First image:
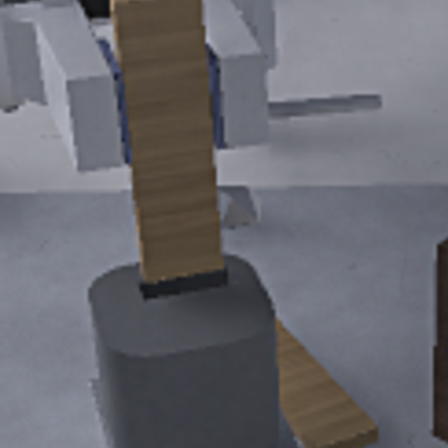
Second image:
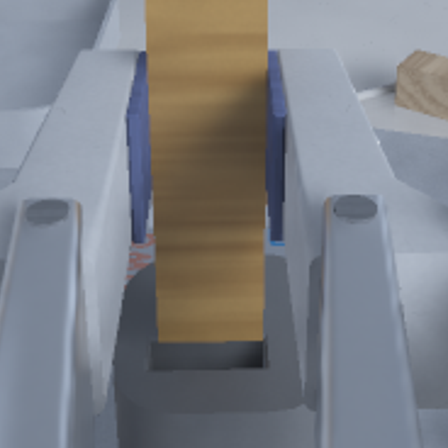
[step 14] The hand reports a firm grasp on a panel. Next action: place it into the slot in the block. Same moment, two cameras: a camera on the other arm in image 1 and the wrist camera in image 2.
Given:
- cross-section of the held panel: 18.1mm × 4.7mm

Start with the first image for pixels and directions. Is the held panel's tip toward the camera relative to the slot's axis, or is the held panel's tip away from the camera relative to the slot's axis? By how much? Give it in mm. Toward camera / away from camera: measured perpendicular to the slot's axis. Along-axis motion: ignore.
toward, 0.8 mm
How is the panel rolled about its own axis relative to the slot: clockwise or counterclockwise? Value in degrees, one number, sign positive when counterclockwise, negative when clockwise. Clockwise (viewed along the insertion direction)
0
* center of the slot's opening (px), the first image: (186, 283)
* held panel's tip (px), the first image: (182, 271)
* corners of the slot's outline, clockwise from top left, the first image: (140, 283), (226, 268), (233, 283), (145, 298)
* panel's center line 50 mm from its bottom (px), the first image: (162, 66)
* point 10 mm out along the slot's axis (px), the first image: (183, 245)
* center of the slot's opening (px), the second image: (206, 352)
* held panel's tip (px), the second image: (210, 332)
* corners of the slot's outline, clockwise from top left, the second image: (150, 339), (263, 336), (265, 366), (147, 368)
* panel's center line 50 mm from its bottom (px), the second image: (207, 74)
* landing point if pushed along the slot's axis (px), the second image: (211, 349)
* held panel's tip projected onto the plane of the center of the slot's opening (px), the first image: (184, 285)
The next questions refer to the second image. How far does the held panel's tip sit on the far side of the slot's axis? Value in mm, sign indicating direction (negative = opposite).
0.6
